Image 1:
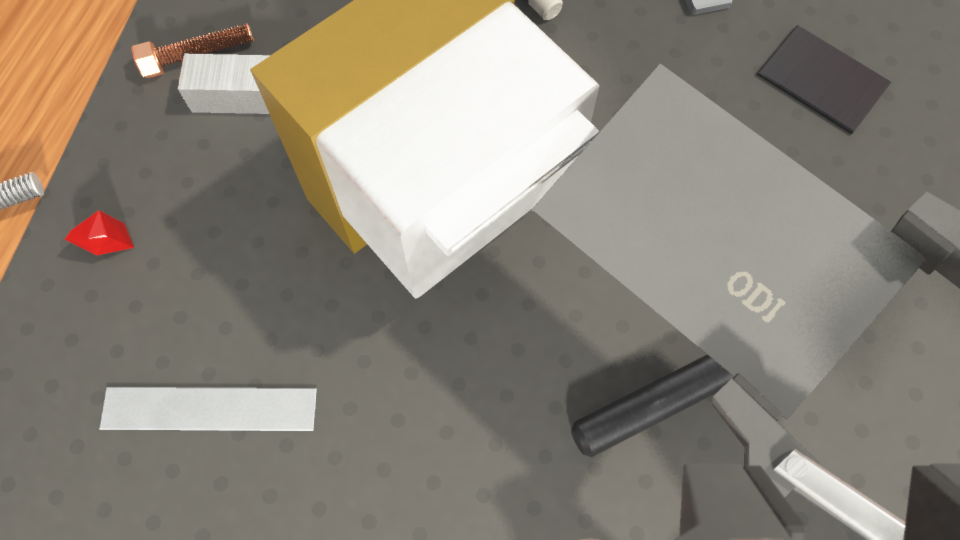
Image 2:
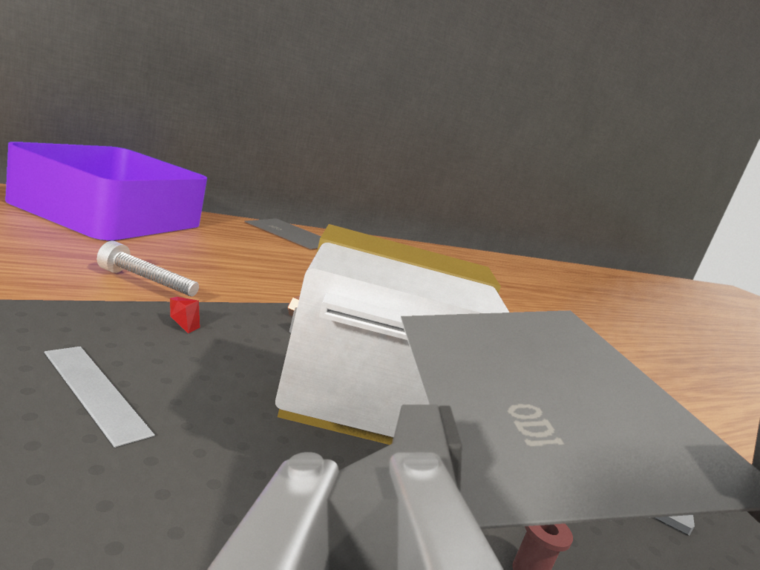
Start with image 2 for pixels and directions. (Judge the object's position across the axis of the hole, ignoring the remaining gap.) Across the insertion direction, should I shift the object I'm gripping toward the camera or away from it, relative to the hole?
I should shift it away from the camera.
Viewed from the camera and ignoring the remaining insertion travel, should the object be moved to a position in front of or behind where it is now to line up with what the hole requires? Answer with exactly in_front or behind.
behind
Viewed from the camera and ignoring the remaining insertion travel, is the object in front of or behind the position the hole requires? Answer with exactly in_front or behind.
in_front
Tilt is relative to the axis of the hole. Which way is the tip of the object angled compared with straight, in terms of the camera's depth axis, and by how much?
Toward the camera, 3°
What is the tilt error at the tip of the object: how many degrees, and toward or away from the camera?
3° toward the camera
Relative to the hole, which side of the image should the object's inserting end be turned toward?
Right
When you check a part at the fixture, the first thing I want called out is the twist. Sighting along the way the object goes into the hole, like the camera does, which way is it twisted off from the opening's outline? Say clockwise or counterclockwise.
counterclockwise
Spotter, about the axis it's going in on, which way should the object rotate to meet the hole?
Clockwise
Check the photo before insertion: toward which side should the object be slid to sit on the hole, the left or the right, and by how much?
The left, 25.5 mm
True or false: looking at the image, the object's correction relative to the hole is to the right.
False
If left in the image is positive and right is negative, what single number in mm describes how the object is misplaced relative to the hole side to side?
-25.5 mm
